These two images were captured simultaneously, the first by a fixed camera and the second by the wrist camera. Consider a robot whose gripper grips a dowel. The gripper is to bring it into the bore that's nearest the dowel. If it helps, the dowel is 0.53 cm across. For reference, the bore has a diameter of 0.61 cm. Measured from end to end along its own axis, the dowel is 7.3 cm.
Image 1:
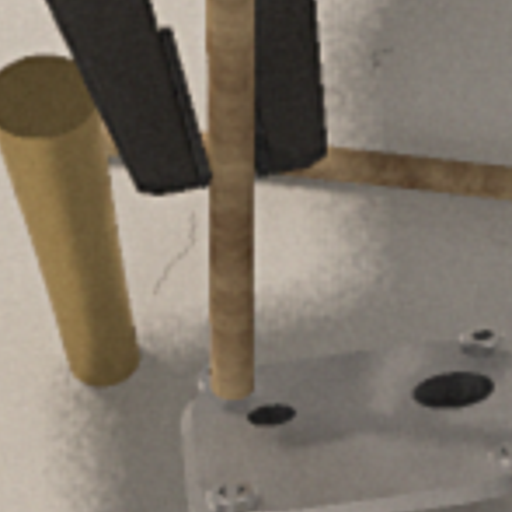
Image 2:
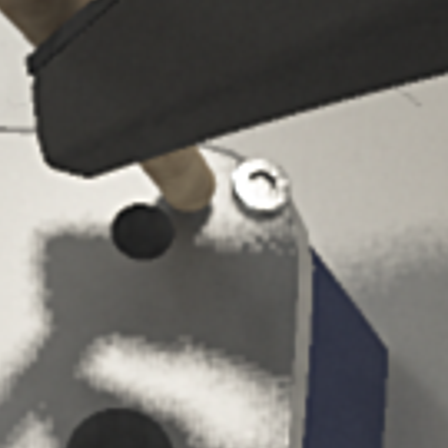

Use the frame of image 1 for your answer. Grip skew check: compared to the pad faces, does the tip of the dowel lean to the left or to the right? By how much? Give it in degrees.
5° left
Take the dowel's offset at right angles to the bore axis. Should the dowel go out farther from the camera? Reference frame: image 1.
No
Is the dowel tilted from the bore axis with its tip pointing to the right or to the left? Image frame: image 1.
Left
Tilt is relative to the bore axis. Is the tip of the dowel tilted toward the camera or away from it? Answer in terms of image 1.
away
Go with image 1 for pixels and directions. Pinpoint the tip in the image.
x=232, y=386
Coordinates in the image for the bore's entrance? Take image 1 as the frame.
x=271, y=415
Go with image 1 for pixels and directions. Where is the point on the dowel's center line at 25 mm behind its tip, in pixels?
x=231, y=223
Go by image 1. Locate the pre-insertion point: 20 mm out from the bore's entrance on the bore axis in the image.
x=247, y=267
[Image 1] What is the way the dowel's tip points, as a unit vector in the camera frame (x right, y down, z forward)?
[-0.15, 0.71, 0.69]
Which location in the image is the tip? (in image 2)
x=189, y=184
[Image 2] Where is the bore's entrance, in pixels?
x=142, y=231
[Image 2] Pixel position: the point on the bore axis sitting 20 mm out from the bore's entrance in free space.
x=135, y=130
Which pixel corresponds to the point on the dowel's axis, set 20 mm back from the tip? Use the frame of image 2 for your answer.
x=126, y=99
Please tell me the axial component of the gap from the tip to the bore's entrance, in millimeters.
2.6
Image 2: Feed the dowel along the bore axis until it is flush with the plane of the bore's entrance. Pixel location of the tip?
x=188, y=196
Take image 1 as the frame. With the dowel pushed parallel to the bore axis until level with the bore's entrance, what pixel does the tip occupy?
x=235, y=405
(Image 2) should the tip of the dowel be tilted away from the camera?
no
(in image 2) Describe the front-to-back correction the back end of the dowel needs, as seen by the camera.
Leaning away from the camera
